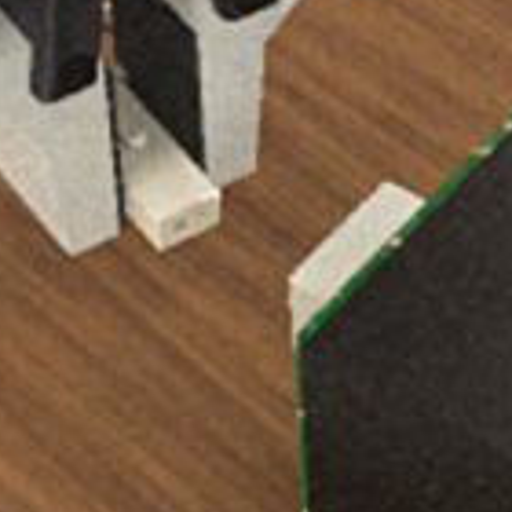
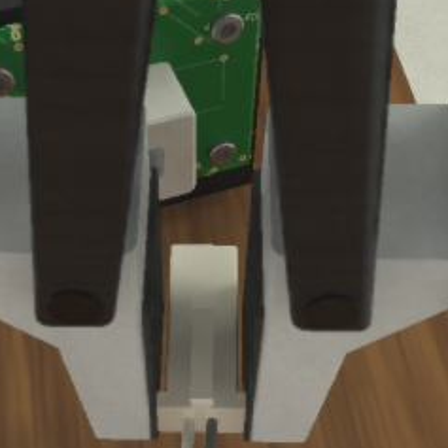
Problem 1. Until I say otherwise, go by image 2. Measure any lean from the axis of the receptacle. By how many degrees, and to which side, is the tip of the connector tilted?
20° to the right
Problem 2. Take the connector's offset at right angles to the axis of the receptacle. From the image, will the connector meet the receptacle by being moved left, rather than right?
Yes
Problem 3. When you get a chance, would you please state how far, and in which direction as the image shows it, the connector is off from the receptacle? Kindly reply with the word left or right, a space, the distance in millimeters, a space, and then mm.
right 3.5 mm
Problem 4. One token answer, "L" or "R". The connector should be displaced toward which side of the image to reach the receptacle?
L
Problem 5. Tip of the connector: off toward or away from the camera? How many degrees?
Away, 6°
